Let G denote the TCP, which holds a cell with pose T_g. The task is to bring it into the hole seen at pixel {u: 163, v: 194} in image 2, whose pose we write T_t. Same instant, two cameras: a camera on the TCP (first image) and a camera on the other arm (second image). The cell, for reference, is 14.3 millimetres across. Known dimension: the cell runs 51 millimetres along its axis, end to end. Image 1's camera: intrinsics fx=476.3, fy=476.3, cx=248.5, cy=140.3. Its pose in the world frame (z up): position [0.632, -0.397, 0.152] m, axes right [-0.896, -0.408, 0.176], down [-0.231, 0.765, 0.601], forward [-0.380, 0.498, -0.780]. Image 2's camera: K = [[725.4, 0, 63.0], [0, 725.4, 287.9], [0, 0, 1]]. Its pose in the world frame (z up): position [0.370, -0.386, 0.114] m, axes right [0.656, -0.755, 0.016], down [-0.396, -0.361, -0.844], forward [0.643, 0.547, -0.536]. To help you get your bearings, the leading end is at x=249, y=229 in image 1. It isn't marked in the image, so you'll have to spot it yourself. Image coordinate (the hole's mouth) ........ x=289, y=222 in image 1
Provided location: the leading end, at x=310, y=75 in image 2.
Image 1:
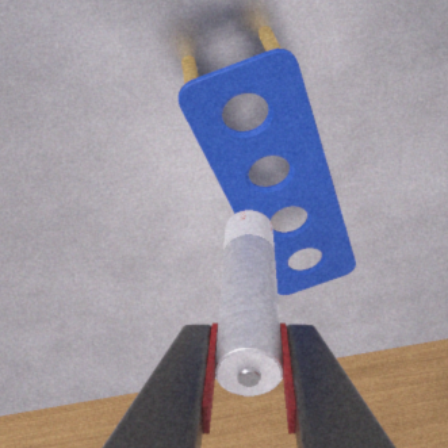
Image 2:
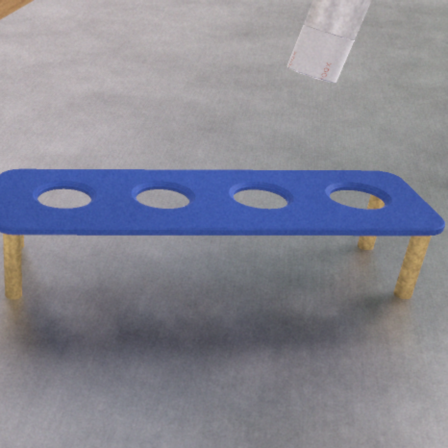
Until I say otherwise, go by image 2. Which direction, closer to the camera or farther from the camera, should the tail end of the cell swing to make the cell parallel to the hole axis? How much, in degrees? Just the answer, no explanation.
10° closer

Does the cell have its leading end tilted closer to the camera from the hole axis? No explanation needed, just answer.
yes

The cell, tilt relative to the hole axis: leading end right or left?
left

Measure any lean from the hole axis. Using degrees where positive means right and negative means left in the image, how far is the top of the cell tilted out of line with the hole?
13°

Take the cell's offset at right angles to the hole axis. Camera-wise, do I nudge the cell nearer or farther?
nearer
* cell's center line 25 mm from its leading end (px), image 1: x=249, y=288
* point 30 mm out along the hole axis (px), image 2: x=173, y=92
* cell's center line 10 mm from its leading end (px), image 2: x=325, y=39
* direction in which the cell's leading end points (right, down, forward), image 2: [-0.27, 0.86, 0.43]
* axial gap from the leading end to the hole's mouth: 32.0 mm
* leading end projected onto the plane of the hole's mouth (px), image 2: x=290, y=180
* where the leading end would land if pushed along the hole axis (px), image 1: x=233, y=162
